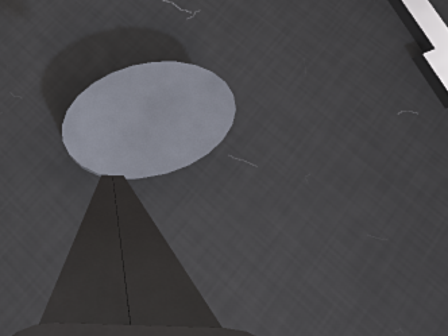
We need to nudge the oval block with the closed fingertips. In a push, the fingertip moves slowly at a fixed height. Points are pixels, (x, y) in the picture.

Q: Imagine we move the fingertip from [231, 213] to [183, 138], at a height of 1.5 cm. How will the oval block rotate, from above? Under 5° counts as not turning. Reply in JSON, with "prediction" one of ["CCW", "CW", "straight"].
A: {"prediction": "CCW"}
